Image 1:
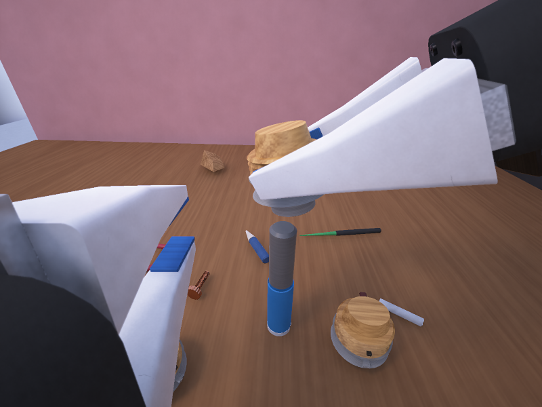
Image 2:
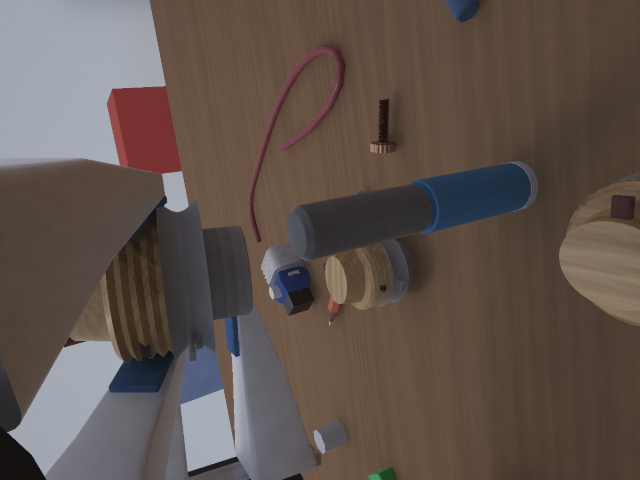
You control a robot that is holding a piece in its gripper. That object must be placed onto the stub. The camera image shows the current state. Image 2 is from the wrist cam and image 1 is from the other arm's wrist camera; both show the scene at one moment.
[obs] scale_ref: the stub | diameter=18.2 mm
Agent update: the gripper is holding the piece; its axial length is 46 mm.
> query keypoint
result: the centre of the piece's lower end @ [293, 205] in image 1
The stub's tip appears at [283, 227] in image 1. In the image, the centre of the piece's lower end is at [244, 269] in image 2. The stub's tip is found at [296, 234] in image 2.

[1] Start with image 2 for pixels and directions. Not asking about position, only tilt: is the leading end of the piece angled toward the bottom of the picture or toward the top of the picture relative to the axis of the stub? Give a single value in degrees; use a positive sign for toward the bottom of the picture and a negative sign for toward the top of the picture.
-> +6
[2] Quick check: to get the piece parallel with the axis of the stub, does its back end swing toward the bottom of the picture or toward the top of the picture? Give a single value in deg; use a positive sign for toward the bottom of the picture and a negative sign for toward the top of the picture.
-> +6
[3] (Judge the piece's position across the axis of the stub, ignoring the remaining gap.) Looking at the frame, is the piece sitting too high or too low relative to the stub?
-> Too low
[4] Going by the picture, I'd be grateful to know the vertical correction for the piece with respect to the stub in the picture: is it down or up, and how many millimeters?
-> Up, 7 mm
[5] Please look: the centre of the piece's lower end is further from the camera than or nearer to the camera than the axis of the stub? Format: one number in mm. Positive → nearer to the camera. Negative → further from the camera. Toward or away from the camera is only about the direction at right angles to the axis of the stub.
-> +4
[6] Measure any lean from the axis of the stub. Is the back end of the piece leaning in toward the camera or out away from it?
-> away
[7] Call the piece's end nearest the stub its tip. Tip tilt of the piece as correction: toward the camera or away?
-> As correction, the tip should be tilted 10° away from the camera.
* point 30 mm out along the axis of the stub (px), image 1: [285, 186]
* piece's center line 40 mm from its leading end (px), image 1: [282, 138]
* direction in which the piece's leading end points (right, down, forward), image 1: [0.18, 0.88, 0.44]
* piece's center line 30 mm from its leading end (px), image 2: [134, 284]
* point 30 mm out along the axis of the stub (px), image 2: [203, 255]
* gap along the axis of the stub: 20 mm
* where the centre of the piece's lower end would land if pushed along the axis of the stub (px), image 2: [305, 254]
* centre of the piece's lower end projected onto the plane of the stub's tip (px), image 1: [291, 233]
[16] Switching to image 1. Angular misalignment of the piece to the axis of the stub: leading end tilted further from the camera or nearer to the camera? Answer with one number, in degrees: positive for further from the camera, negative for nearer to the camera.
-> -4
